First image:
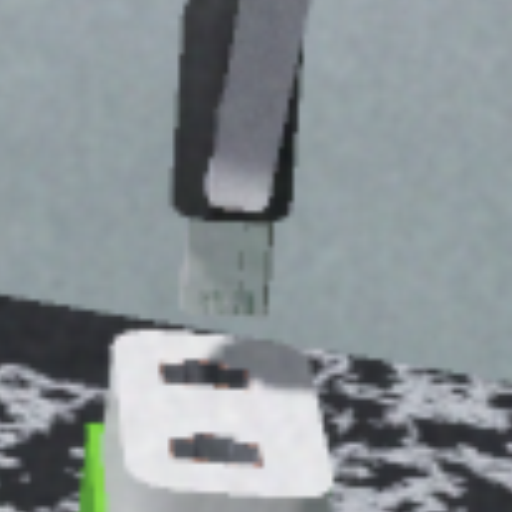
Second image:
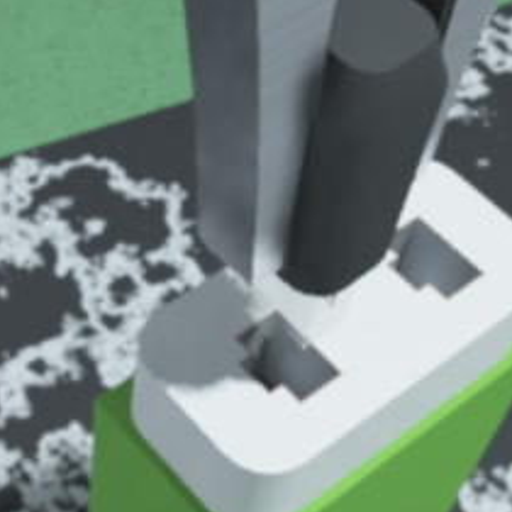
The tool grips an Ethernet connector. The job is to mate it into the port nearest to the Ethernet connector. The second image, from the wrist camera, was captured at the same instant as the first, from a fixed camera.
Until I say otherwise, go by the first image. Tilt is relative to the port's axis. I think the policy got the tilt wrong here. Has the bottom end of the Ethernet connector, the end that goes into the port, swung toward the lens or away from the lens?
toward

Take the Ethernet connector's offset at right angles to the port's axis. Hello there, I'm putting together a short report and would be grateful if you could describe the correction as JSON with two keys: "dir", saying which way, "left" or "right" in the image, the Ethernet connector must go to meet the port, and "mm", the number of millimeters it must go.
{"dir": "left", "mm": 1}

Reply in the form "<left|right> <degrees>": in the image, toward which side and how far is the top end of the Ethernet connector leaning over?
left 3
